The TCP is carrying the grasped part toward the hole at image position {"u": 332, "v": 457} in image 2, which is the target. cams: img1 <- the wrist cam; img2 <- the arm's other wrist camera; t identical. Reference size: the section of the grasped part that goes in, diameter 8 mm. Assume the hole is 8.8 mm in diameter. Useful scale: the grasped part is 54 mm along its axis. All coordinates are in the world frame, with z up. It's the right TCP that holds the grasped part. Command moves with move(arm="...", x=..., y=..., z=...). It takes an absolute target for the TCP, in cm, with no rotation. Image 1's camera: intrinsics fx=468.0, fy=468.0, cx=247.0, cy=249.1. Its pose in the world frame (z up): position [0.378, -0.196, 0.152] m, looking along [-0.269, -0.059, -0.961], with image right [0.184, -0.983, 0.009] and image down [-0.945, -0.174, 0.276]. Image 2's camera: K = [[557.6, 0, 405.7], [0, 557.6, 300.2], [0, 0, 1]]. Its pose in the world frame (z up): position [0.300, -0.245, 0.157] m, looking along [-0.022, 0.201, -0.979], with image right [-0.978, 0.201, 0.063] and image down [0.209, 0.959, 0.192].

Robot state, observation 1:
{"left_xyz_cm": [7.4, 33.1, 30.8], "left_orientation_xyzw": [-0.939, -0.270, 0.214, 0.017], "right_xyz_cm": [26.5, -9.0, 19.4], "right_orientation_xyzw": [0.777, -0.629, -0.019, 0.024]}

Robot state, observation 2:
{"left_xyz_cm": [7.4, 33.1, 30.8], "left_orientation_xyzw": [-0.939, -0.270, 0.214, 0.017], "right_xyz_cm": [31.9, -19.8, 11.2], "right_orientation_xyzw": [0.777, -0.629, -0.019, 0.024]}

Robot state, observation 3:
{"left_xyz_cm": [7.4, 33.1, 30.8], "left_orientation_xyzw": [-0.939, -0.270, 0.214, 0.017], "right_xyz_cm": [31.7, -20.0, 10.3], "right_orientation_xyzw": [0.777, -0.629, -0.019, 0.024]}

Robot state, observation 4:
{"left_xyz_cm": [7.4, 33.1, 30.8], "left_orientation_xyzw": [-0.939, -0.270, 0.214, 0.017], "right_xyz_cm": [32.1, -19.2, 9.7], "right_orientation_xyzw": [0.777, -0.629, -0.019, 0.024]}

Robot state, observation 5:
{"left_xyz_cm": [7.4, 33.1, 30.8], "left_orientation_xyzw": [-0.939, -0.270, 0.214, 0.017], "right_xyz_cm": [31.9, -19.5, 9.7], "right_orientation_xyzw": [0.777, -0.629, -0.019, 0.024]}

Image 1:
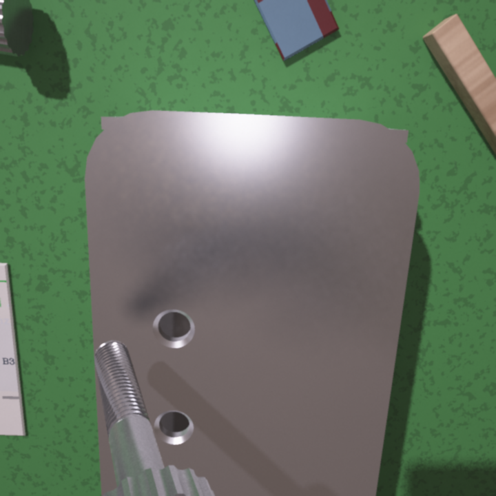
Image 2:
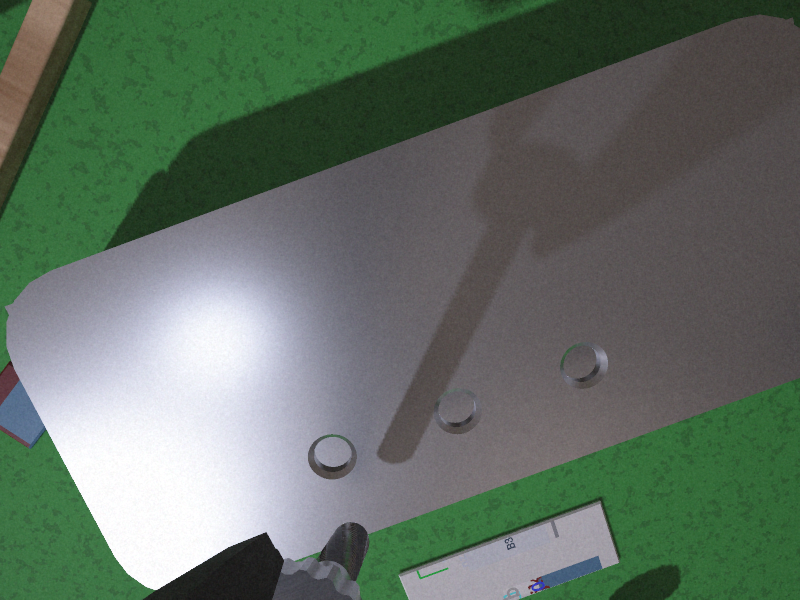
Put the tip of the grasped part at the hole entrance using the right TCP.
move(arm="right", x=32.1, y=-20.8, z=8.3)
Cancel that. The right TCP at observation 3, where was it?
[31.7, -20.0, 10.3]
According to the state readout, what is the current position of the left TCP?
[7.4, 33.1, 30.8]
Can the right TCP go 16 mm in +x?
move(arm="right", x=33.5, y=-19.5, z=9.7)
